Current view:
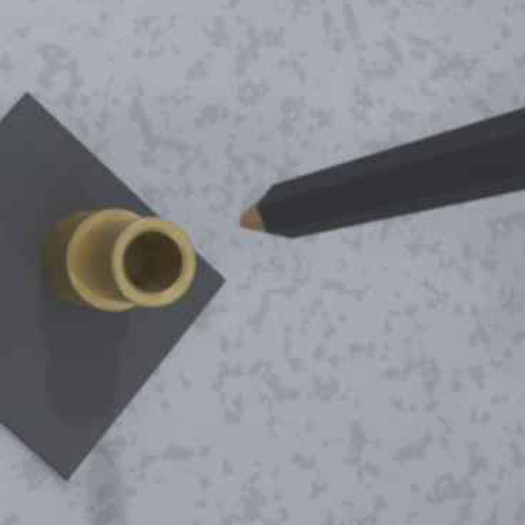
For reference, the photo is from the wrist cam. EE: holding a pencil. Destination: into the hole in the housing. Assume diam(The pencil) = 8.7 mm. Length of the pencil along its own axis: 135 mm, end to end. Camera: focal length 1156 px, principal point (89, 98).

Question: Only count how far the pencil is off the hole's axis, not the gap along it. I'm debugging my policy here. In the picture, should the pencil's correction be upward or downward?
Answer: Downward
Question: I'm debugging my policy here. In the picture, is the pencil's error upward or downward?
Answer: Upward
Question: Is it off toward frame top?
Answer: Yes
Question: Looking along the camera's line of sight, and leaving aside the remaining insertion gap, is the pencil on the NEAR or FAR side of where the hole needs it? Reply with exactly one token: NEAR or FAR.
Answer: FAR
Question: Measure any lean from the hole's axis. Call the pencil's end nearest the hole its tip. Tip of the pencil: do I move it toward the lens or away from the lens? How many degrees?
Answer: Away from the lens, 3.2°
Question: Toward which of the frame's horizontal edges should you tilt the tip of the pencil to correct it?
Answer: Toward the top edge
